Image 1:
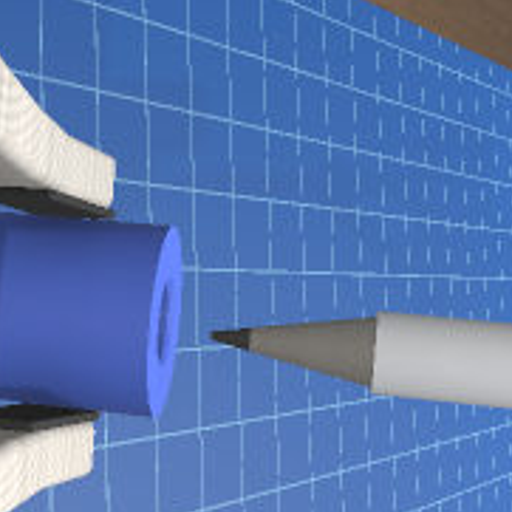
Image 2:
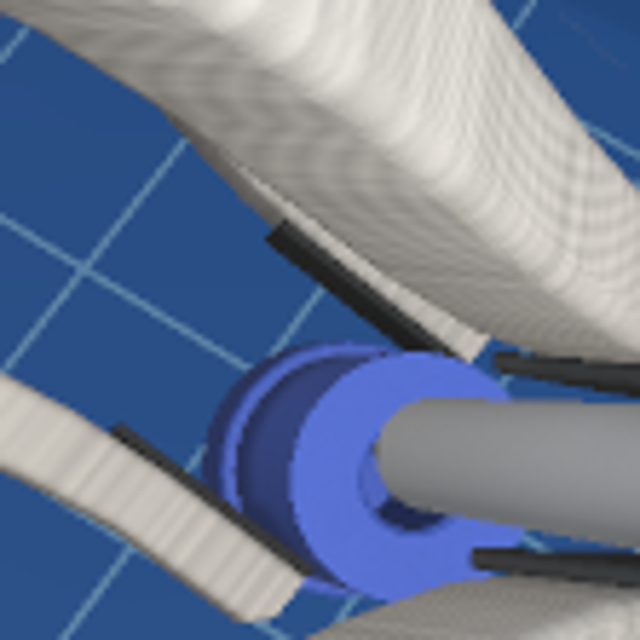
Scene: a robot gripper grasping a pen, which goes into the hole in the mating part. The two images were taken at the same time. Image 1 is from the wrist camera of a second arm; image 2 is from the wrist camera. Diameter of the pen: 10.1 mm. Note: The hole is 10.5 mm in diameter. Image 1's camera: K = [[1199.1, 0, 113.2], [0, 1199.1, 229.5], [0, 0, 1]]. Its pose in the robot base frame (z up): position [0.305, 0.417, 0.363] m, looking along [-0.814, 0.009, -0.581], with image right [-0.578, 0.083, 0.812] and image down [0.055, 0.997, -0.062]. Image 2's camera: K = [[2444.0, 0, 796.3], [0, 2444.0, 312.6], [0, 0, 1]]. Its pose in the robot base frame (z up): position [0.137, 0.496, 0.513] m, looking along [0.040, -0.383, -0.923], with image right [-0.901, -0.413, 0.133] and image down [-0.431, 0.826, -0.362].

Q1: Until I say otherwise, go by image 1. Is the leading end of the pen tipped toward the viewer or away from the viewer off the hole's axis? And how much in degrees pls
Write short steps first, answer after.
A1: If it were straight, the pen would be seen about 83° from end-on
It's seen about 83° from end-on
Its rear end leans 83 - 83 = 0°
=> 0 degrees
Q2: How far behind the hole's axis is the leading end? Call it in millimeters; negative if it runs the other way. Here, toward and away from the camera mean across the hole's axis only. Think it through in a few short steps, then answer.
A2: Image 1: leading end at (211, 335), hole at (165, 321)
Image 2: leading end at (375, 448), hole at (416, 477)
Let g be the gap along the axis, d the offset away from image 1's camera, and s the offset downward in image 1
s ≈ 1.2 mm
In image 1 it looks 5.8 mm out along the axis: 0.99 g + 0.15 d = 5.8
In image 2 it looks -4.3 mm out along the axis: 0.27 g + 0.83 d - 0.48 s = -4.3
Solving: g = 6.9 mm, d = -6.7 mm
=> -6.7
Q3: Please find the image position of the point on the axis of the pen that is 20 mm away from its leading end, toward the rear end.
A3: (374, 352)
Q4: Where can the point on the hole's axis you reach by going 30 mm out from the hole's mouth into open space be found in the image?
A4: (399, 344)
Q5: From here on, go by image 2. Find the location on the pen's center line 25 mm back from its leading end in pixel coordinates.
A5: (447, 455)
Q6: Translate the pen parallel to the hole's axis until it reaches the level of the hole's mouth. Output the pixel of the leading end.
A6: (358, 446)
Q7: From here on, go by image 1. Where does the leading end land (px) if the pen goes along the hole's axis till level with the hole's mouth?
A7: (156, 330)
